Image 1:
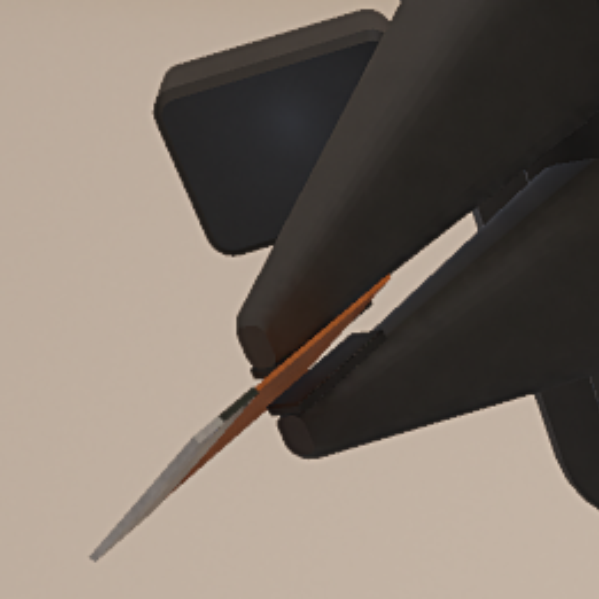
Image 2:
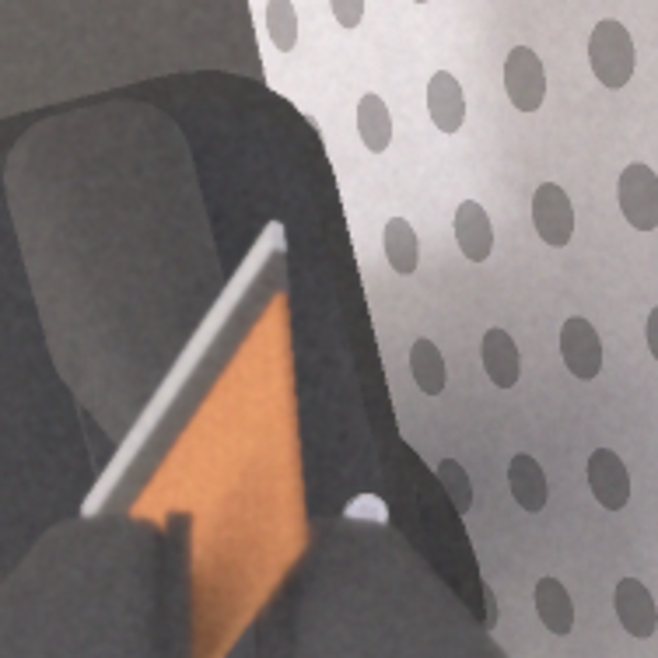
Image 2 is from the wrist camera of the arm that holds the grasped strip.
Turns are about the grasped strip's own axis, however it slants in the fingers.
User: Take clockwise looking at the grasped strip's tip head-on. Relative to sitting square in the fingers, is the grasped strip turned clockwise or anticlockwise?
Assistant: anticlockwise
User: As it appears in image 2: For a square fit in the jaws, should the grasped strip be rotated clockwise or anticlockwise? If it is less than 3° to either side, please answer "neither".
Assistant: anticlockwise
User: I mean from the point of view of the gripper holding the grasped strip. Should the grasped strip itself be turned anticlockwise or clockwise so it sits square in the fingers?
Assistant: anticlockwise
